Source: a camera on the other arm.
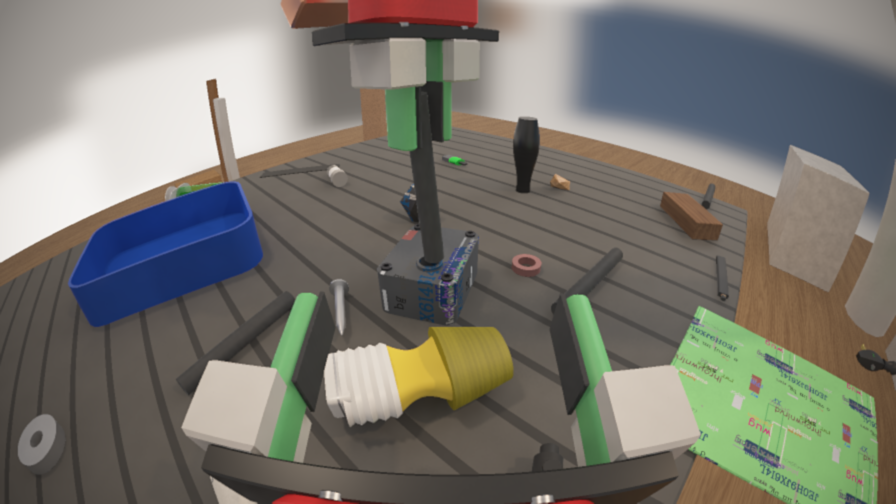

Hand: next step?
Swing the held rod's rear end 5° right and 4° away from the camera, pivoting on its lower end. Move the held rod 3 mm left and 2 mm away from the camera. Then slide it straight in.
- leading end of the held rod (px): (434, 257)
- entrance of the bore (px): (429, 260)
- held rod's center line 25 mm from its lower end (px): (429, 216)
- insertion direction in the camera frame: [0.01, 0.86, 0.52]
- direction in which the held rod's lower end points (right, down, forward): [0.08, 0.81, 0.58]
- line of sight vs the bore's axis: 58°
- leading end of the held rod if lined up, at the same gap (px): (429, 255)
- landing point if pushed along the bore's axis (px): (434, 262)
